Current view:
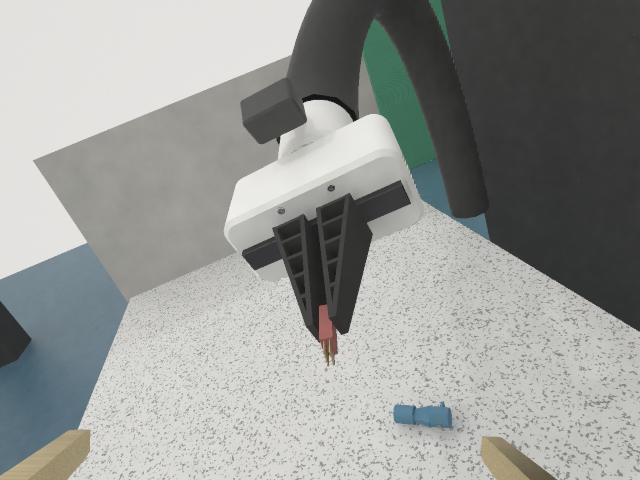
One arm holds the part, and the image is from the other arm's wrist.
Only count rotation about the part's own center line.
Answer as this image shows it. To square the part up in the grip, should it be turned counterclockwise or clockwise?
Counterclockwise

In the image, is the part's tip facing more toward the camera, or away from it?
Toward

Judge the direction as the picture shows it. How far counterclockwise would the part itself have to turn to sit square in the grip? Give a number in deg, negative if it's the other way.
14

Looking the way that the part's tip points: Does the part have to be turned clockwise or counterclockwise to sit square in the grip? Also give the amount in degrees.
14° clockwise

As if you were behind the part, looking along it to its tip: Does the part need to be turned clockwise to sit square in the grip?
Yes
